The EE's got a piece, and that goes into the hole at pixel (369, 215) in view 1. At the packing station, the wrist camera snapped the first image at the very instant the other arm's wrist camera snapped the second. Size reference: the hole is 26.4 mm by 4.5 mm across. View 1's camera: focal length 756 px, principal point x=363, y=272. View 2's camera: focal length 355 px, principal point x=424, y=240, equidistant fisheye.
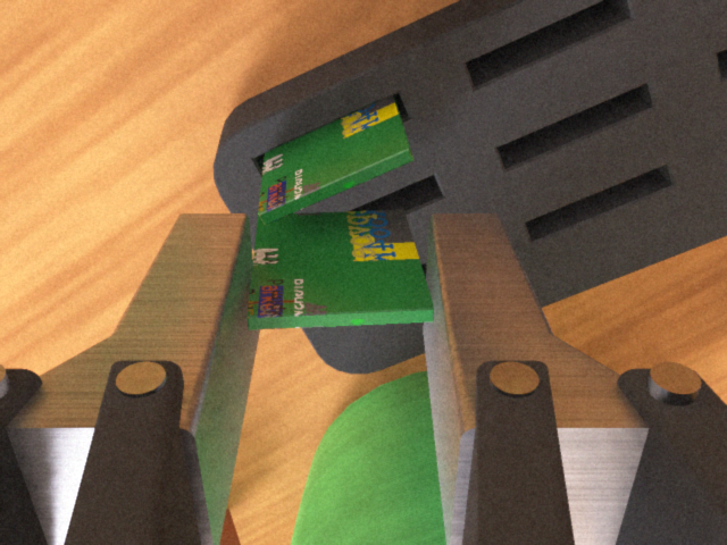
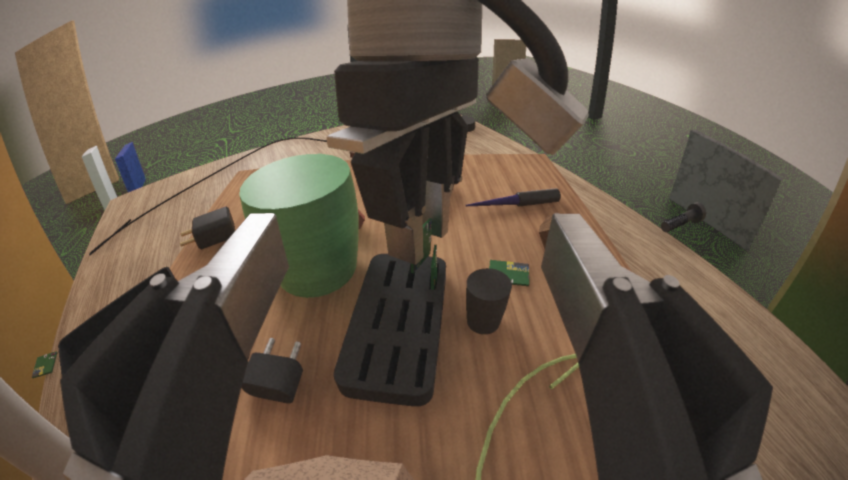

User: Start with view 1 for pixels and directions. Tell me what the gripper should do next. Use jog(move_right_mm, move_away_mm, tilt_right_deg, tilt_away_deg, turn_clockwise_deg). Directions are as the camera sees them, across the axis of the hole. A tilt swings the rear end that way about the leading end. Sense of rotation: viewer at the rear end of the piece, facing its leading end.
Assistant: jog(6.5, 4.4, -1, 3, -24)
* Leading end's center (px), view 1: x=331, y=217
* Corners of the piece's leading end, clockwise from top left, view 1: x=258, y=214, x=403, y=208, x=403, y=220, x=259, y=225
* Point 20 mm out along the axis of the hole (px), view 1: x=379, y=275
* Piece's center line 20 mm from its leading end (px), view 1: x=337, y=275
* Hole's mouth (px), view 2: x=411, y=274
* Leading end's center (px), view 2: x=420, y=262
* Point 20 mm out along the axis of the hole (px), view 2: x=410, y=253
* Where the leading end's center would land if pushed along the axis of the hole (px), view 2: x=421, y=270
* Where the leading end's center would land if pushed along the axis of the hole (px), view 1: x=330, y=197
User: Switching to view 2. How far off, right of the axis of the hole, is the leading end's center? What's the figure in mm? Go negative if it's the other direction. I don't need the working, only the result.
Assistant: 7
